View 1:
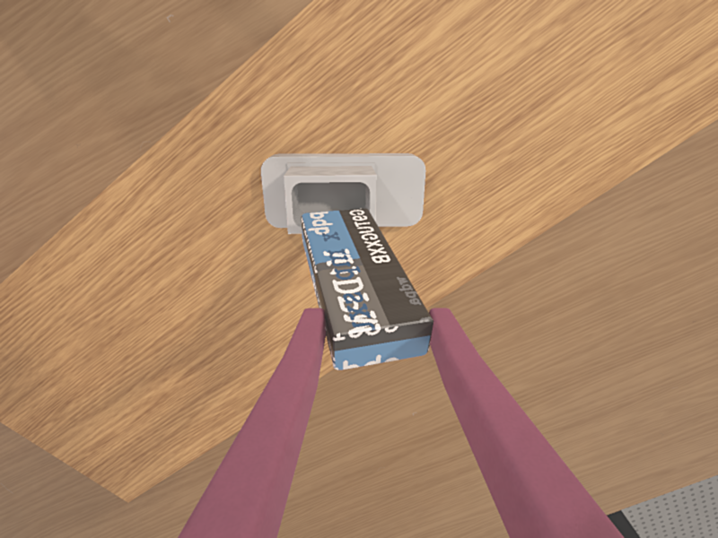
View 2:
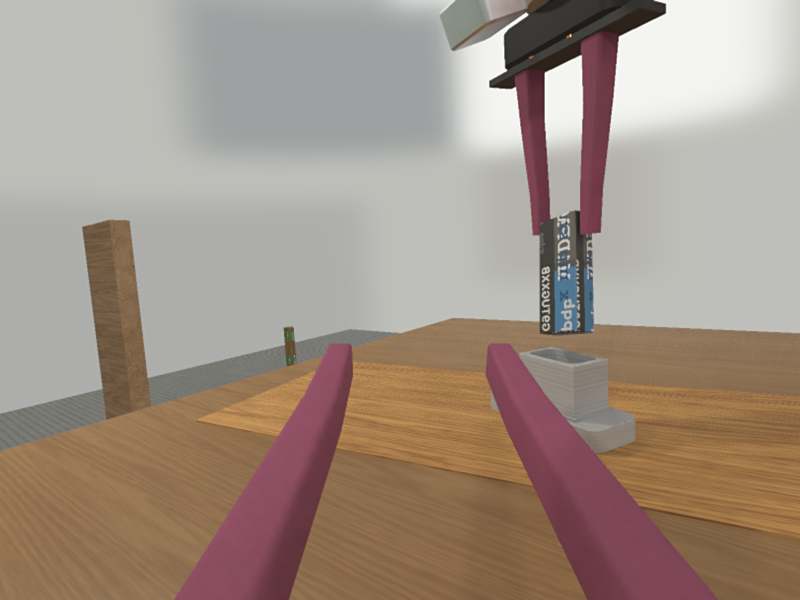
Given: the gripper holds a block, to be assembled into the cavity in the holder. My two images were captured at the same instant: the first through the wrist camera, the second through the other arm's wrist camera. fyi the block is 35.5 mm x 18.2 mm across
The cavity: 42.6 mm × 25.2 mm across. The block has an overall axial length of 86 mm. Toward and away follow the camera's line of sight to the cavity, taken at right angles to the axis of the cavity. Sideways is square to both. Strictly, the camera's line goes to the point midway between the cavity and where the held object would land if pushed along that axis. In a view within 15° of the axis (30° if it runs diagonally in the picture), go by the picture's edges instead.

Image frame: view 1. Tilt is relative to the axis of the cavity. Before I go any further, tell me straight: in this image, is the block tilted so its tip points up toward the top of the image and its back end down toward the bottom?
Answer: Yes

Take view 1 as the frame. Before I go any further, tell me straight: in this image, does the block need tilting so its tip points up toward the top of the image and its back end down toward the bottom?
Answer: No

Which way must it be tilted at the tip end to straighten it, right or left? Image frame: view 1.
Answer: right

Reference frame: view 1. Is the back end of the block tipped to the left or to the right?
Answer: right

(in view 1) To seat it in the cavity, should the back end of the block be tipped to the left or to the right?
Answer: left

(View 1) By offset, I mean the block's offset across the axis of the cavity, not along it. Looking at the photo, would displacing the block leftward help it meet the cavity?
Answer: Yes

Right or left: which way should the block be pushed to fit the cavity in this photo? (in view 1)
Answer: It should be pushed to the left.

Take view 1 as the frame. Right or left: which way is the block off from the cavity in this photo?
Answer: It's off to the right.

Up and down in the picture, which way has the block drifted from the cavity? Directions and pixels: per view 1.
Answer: Down
